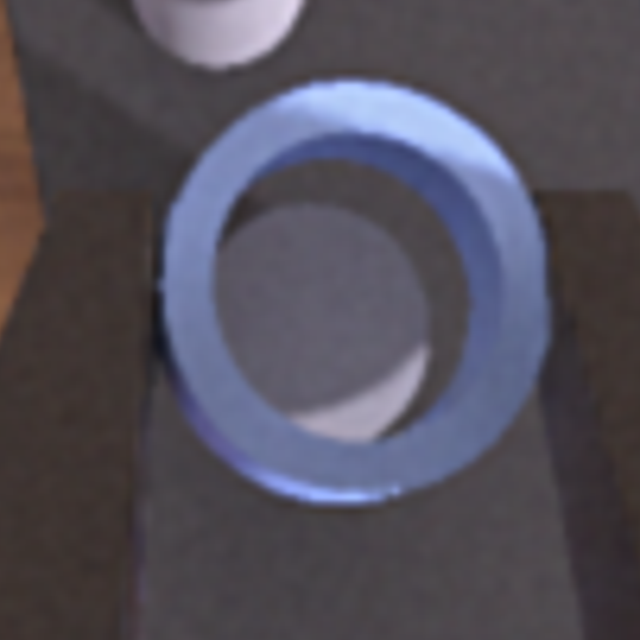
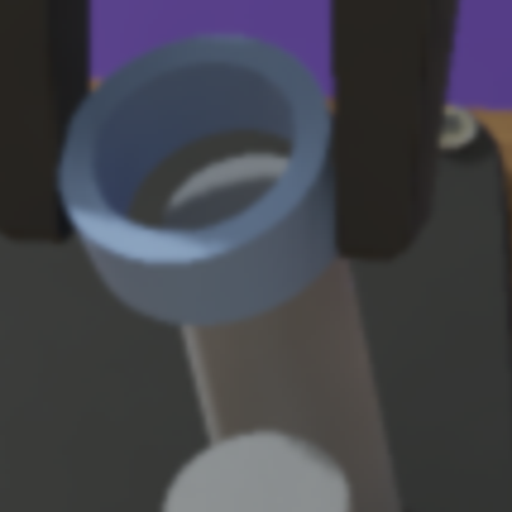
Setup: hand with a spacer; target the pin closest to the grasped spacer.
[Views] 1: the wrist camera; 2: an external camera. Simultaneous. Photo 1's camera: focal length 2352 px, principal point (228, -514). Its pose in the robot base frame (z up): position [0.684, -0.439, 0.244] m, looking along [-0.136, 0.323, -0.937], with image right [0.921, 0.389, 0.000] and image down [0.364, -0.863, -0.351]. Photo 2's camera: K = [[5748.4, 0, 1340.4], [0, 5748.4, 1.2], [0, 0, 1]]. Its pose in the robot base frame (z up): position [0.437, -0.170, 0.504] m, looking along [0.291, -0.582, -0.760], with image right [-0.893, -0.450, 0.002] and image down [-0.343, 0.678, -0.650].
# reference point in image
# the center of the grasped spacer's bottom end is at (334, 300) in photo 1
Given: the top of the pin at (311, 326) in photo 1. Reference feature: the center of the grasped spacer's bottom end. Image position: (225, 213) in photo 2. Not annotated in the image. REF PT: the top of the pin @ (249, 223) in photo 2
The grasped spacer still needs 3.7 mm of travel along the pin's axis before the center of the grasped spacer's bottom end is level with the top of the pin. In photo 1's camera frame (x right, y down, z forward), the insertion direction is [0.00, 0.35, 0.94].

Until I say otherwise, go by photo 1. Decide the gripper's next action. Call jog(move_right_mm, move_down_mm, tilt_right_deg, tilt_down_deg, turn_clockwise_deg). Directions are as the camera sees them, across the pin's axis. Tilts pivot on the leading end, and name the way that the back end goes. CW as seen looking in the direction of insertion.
jog(-1.5, 1.7, -6, 5, 0)
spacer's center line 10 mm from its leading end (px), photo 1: (355, 284)
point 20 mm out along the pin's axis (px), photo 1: (321, 322)
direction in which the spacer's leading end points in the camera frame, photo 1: [-0.11, 0.42, 0.90]
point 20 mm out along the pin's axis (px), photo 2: (219, 92)
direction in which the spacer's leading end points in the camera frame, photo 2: [0.11, 0.59, 0.80]
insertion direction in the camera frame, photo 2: [0.00, 0.65, 0.76]
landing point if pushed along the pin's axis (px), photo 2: (230, 236)
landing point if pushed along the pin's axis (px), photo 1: (331, 301)

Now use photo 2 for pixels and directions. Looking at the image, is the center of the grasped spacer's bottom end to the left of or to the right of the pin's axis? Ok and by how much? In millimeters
left, 2.0 mm

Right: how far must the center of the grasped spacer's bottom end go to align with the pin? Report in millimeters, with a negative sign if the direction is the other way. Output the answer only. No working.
+2.0
